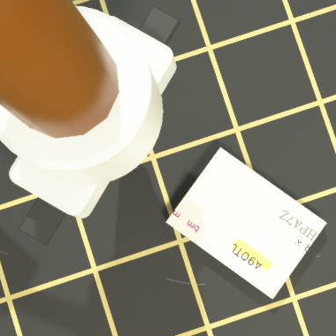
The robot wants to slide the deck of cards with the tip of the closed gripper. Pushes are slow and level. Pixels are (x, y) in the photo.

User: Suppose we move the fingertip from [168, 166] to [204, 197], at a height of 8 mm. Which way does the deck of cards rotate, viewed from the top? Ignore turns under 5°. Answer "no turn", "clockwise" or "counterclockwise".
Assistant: no turn
